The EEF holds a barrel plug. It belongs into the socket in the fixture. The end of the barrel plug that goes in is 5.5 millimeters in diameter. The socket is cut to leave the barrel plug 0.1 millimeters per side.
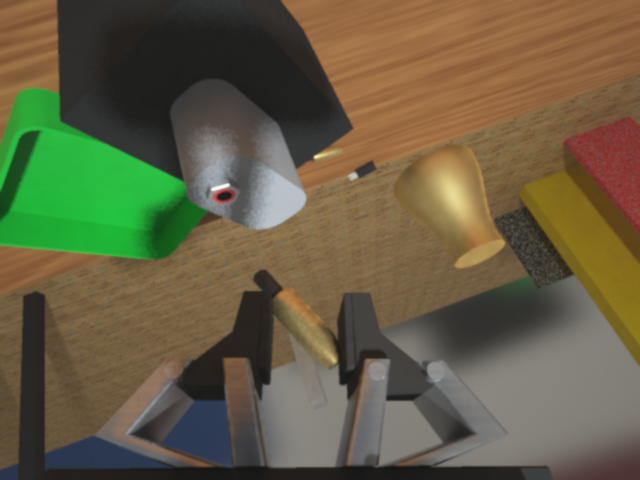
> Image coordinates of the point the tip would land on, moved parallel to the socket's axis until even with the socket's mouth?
(234, 188)

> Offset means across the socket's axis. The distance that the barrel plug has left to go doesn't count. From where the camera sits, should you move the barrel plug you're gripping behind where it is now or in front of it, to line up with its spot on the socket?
Behind

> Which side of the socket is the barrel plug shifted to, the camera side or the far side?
The camera side, 3.3 mm.

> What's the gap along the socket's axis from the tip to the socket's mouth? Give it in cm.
3.59 cm

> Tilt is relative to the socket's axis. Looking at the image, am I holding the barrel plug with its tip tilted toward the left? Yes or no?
Yes

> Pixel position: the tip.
(258, 273)

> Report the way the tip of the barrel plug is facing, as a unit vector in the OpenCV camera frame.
[-0.67, -0.67, 0.32]

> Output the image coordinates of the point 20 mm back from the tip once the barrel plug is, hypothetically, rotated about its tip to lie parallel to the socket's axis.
(274, 331)

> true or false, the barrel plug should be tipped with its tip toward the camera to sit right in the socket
false

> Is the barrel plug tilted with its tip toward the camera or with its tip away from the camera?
It's tilted 2.0° with its tip toward the camera.

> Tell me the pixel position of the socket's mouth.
(224, 196)

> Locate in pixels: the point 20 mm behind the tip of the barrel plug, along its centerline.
(299, 319)

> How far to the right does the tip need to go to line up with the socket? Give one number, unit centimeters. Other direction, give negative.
-0.42

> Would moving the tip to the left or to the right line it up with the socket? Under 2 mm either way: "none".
left

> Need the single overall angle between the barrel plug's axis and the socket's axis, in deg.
23.9
